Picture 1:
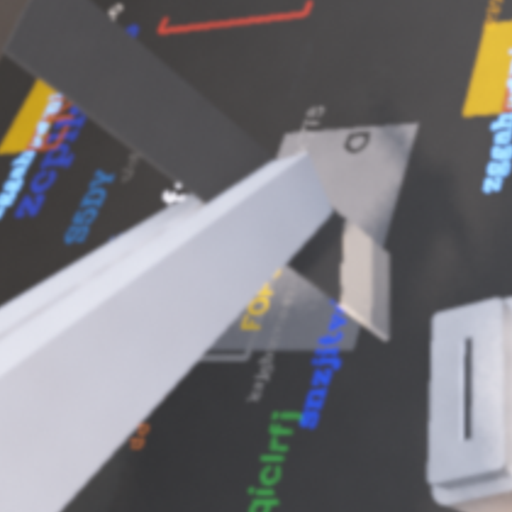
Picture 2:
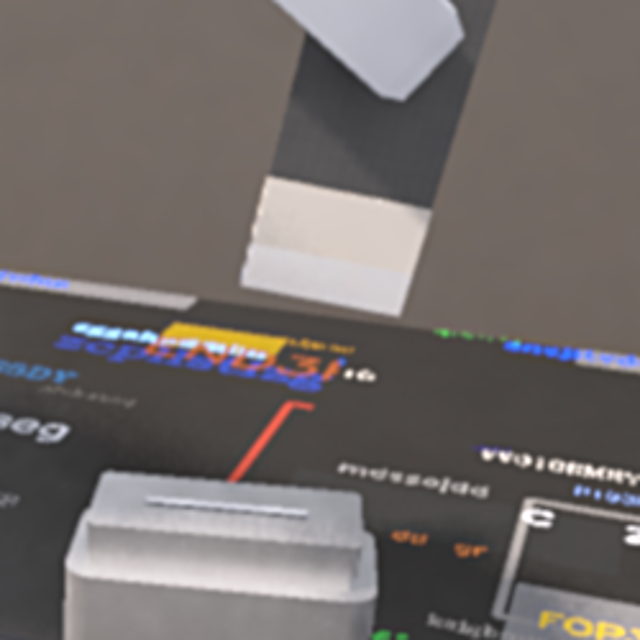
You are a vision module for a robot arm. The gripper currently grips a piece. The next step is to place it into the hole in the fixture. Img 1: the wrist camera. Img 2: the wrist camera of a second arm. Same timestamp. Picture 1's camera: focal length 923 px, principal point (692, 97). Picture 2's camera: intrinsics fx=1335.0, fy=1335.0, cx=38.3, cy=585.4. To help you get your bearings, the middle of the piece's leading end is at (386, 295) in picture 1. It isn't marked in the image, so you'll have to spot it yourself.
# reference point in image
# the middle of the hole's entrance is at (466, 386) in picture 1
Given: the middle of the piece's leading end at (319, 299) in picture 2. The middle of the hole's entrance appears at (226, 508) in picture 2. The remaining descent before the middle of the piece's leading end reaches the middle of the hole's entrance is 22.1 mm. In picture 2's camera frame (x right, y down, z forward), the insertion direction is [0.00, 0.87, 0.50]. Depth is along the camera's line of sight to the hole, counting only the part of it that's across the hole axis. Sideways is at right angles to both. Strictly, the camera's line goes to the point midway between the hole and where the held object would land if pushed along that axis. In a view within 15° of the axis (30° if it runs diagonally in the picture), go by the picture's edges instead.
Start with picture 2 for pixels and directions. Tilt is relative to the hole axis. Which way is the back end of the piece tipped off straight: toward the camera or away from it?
The back end is tipped away from the camera.
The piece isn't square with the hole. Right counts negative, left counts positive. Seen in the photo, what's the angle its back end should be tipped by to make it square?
9.8°
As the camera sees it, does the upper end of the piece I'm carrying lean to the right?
Yes
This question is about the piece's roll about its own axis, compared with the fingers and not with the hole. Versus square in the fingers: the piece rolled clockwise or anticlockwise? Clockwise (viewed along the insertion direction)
anticlockwise
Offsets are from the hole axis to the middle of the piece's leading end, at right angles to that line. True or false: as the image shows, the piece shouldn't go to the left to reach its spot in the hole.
False
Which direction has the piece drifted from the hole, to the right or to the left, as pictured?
It has drifted to the right.
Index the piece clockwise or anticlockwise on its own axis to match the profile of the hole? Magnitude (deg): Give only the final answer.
10.8° clockwise
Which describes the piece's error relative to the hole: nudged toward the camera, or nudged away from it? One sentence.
It's nudged away from the camera.
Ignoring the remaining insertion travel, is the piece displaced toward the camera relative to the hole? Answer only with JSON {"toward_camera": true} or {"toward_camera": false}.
{"toward_camera": false}
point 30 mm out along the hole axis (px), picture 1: (361, 320)
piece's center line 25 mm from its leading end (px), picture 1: (265, 197)
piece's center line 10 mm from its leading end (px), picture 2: (350, 193)
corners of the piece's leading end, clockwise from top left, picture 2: (240, 283), (397, 314), (398, 315), (241, 285)
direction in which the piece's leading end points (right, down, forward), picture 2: [-0.19, 0.89, 0.42]
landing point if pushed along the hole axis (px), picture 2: (296, 508)
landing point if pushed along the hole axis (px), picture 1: (458, 345)
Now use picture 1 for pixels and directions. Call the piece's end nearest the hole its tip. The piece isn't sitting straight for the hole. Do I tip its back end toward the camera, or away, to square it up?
Toward
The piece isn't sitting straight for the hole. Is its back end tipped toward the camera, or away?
Away
